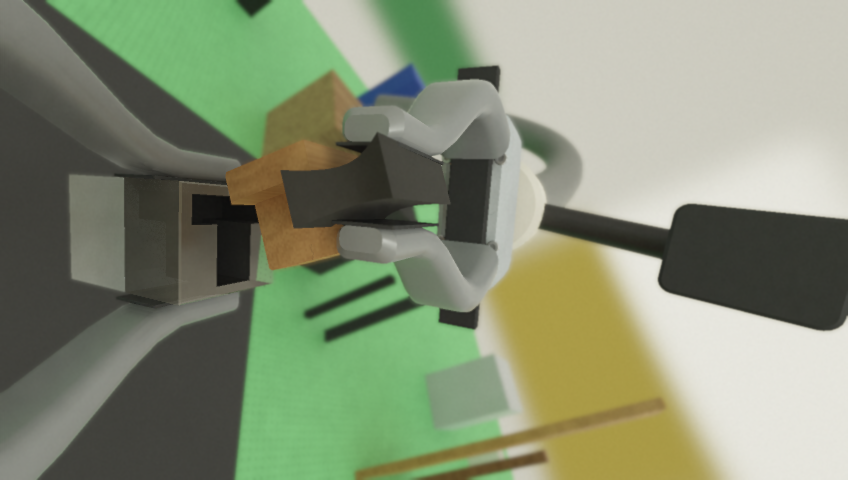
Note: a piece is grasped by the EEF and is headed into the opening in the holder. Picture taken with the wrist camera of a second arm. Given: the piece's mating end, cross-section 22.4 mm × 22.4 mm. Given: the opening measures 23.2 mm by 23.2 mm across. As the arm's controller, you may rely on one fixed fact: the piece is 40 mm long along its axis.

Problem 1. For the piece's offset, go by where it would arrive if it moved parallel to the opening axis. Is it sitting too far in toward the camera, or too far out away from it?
Too far in toward the camera
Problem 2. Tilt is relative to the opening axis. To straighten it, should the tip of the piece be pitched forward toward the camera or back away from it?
The tip should be pitched forward toward the camera.
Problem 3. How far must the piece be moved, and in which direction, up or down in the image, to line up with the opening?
5.5 mm down
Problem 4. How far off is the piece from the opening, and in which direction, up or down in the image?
5.5 mm up
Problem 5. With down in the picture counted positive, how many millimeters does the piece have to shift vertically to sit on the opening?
5.5 mm
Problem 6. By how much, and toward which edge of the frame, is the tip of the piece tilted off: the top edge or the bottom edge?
19° toward the bottom edge
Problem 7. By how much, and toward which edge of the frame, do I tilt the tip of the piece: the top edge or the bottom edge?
19° toward the top edge
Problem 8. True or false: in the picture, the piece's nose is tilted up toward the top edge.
False
